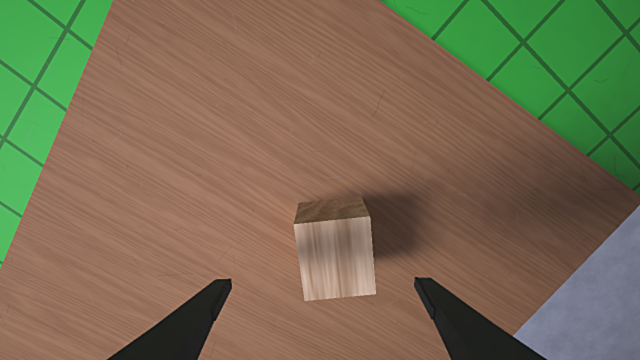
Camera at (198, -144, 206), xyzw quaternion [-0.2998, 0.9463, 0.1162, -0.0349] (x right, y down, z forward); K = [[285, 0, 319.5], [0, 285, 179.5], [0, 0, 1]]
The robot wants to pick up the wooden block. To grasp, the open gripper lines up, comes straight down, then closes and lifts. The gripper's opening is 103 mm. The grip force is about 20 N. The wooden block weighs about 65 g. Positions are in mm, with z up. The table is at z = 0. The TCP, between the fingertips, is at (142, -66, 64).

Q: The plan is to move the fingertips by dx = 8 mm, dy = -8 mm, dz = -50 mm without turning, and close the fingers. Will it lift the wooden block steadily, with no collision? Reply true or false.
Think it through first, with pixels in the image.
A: Open fingertips: (249, 228) and (390, 227)
Their height above the table: 14 mm
Way in: clear.
The fingers overlap it by 28 mm from their tips.
Width at the pads: 48 mm
Once gripped, the pads press on it about 10° from head-on.
Weight: about 65 g
Center of mass: (334, 245), 10 mm horizontally from the middle of where it's gripped
The pads can hold that.
Answer: true

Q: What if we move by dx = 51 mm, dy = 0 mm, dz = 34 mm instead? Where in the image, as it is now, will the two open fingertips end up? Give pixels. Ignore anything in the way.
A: (106, 269) and (347, 267)

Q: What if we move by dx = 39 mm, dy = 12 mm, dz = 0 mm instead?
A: (161, 262) and (346, 260)
